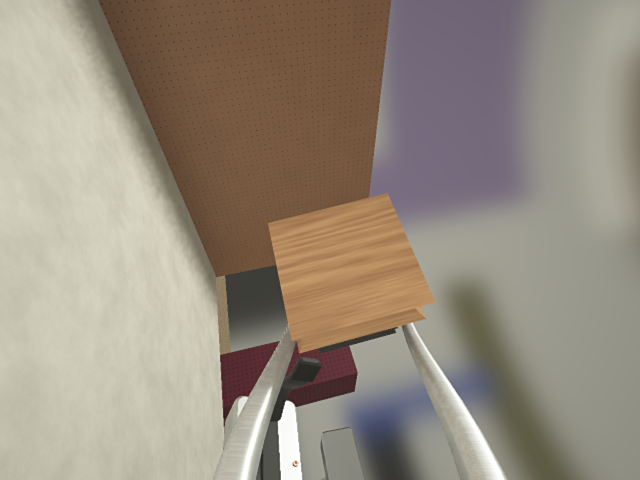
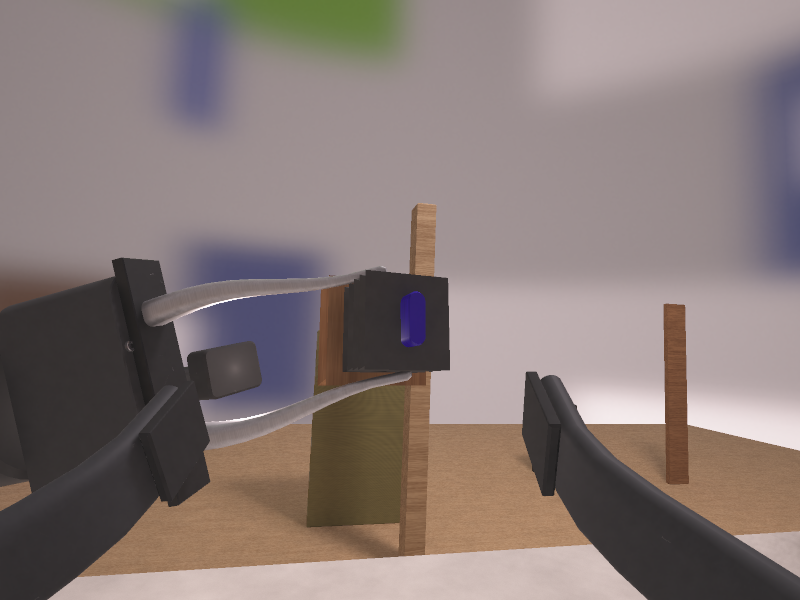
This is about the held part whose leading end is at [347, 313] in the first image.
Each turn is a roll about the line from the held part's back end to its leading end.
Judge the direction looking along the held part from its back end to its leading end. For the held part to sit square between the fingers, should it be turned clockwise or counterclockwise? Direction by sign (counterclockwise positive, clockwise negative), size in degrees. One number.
-16
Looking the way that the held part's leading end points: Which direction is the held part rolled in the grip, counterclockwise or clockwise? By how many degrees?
Counterclockwise, 16°
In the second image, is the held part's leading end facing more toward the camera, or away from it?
Toward
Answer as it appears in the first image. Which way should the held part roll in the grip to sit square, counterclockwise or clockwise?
Clockwise
